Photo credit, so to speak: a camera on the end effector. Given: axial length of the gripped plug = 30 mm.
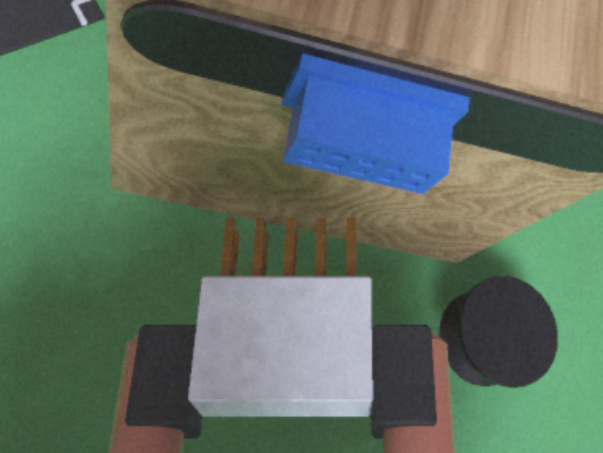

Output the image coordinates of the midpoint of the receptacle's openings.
(363, 167)

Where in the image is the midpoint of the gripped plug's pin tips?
(292, 226)

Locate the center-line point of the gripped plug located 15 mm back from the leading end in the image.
(287, 312)

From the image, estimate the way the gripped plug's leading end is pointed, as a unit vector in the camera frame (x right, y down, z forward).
[0.00, -0.83, 0.56]

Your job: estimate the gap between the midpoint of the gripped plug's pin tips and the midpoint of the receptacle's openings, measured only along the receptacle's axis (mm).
12.9 mm

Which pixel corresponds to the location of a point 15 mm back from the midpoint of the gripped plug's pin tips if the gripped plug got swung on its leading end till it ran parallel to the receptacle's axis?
(276, 314)

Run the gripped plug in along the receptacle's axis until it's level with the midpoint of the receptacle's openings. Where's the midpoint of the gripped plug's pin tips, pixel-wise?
(304, 157)

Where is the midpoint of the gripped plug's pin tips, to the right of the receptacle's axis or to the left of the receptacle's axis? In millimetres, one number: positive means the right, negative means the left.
-10.9

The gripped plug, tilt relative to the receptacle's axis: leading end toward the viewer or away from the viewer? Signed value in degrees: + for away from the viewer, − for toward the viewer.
8

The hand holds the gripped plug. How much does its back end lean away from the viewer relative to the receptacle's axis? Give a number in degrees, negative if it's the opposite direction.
-8

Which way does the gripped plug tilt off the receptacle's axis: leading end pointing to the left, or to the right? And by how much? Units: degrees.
Left, 7°

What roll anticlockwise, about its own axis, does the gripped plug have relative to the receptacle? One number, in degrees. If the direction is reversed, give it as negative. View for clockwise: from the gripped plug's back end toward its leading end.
17

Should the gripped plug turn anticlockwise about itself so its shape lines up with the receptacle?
No

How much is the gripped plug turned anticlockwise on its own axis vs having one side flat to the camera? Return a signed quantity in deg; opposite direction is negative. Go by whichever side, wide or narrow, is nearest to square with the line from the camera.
5
